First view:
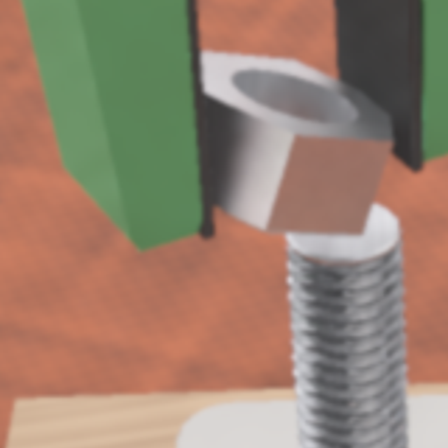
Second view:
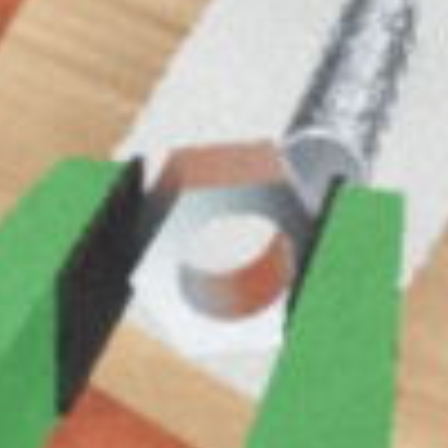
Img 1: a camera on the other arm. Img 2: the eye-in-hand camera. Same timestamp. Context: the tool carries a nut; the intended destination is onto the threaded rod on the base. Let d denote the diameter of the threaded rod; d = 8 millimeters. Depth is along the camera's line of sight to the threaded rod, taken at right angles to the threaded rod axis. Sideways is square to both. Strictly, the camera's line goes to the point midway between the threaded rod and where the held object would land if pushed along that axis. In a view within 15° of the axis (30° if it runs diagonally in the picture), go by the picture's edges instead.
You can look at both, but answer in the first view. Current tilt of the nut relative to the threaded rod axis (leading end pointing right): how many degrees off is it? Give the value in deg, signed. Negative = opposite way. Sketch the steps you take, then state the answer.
Leading end at (264, 192)
10 mm back along its center line: (308, 49)
If it were straight, that would be at (255, 54)
The difference has a component of 52.9 px right
At about 16.04 px/mm, that's 52.9 / 16.04 = 3.3 mm
Its rear end leans asin(3.3 / 10) = 19° that way, so its leading end points left
Answer: -19
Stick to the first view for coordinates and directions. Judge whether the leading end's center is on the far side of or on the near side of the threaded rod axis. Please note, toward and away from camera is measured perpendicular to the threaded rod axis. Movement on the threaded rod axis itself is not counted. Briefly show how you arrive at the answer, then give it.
The first view: leading end at (264, 192), threaded rod at (343, 228)
The second view: leading end at (222, 220), threaded rod at (319, 178)
Let g be the gap along the axis, d the offset away from the first view's camera, and s the offset to the right in the first view
s ≈ -5.0 mm
In the first view it looks 2.5 mm out along the axis: 0.85 g + 0.53 d + 0.01 s = 2.5
In the second view it looks 5.4 mm out along the axis: 0.49 g - 0.86 d + 0.13 s = 5.4
Solving: g = 5.5 mm, d = -3.9 mm
Answer: near side
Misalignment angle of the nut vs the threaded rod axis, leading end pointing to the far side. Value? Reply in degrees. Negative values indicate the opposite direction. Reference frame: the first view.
-10
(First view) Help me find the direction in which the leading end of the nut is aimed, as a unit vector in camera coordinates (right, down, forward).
[-0.30, 0.89, 0.33]
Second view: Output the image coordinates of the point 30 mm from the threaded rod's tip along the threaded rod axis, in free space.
(226, 416)
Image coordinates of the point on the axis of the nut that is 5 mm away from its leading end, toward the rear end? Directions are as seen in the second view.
(232, 255)
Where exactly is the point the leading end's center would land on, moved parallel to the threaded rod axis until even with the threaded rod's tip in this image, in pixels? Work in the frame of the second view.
(239, 184)
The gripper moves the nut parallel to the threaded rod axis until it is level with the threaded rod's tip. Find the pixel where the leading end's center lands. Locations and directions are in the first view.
(269, 264)
